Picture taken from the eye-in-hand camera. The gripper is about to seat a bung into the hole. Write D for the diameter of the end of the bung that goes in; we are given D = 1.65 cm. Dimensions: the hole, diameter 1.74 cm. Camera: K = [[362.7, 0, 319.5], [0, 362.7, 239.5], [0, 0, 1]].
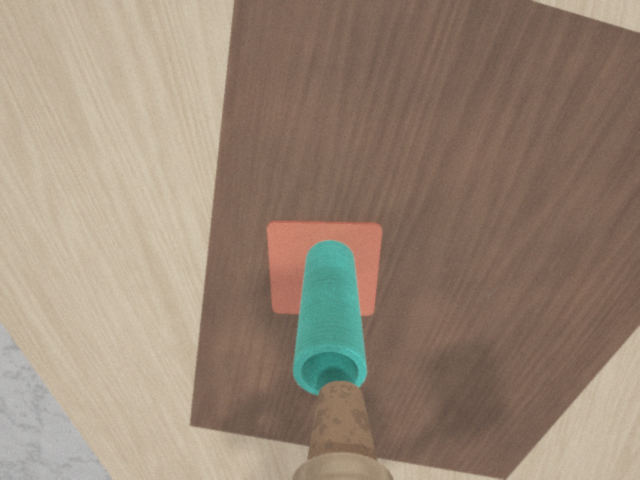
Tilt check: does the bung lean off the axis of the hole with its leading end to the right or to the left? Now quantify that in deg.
0 degrees

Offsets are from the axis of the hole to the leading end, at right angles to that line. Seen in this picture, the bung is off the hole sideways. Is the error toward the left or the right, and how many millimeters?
Toward the right, 3 mm

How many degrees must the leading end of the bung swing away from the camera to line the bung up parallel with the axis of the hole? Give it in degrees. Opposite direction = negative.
-3

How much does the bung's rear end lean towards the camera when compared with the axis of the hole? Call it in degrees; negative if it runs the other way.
3

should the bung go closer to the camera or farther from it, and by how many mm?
closer to the camera, 2 mm

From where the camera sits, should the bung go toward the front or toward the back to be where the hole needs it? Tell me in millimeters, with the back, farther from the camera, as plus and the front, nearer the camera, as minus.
-2 mm
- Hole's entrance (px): (329, 373)
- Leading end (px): (340, 397)
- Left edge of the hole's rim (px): (301, 373)
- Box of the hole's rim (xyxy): [301, 351, 358, 392]
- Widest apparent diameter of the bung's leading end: 45 px
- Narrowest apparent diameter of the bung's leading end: 32 px
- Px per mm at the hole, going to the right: 3.3
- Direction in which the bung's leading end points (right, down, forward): [0.03, -0.43, 0.90]
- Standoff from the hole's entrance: 7 mm
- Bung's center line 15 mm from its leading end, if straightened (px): (341, 448)
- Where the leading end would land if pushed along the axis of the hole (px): (339, 377)
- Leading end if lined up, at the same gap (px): (329, 393)
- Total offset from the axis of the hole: 4 mm
